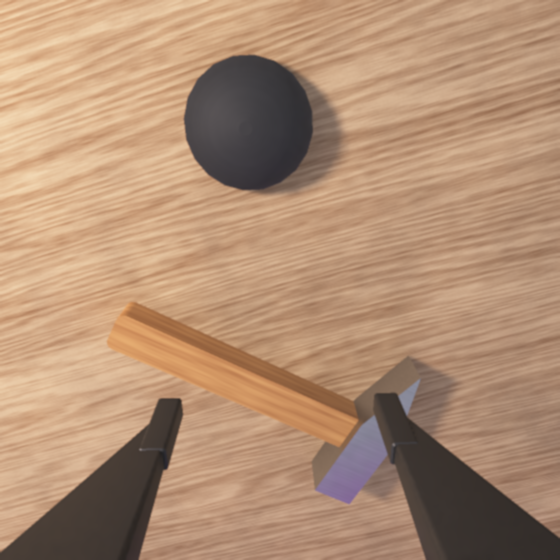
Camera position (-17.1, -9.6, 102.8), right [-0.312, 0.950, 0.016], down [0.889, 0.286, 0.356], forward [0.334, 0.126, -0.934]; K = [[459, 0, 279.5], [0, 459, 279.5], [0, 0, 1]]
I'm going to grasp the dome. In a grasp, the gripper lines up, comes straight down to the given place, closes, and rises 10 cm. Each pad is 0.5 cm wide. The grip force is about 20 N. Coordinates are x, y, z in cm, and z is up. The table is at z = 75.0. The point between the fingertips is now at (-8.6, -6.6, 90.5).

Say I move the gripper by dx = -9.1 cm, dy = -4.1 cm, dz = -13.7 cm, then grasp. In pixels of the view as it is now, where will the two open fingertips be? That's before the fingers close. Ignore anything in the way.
(195, 86) and (312, 84)

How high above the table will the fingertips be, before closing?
1.8 cm

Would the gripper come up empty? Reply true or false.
true

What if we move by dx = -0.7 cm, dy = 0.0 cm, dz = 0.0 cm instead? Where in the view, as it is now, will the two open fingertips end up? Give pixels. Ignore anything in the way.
(188, 389) and (381, 384)

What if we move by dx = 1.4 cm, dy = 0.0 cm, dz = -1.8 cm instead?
(182, 406) and (348, 402)

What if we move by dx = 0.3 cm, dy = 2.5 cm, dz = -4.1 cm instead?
(258, 365) and (406, 362)

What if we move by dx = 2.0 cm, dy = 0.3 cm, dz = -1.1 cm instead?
(182, 434) and (352, 430)
